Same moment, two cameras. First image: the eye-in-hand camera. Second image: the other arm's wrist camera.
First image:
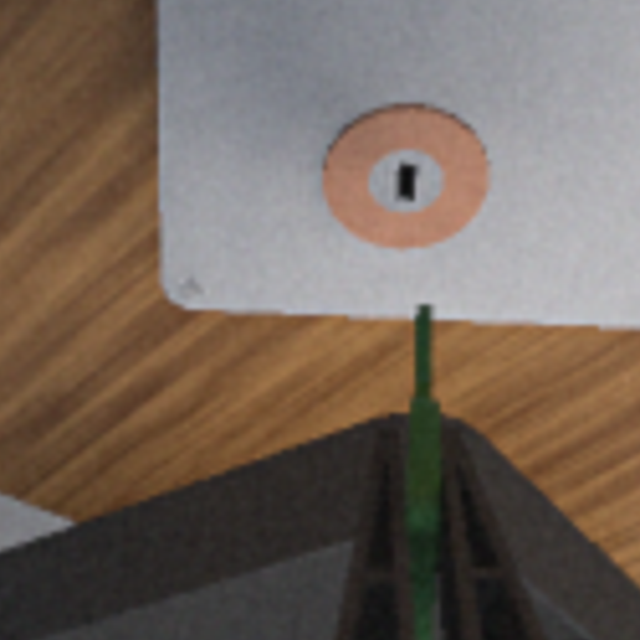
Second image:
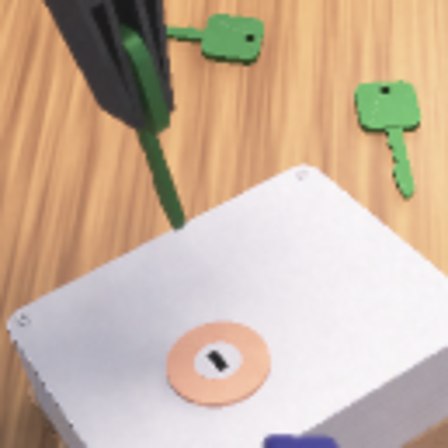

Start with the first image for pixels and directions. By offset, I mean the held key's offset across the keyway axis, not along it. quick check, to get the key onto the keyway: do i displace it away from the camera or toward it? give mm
away from the camera, 7.3 mm
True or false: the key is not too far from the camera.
True
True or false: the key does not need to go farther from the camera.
False
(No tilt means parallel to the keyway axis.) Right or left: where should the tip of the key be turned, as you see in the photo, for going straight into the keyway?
left
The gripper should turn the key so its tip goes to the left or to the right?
So the tip goes to the left.
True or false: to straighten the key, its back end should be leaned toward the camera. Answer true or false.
false
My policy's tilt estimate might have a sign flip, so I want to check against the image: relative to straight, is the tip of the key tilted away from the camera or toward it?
The tip is tilted away from the camera.
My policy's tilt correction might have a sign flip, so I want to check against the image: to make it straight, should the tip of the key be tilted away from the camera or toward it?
The tip should be tilted toward the camera.
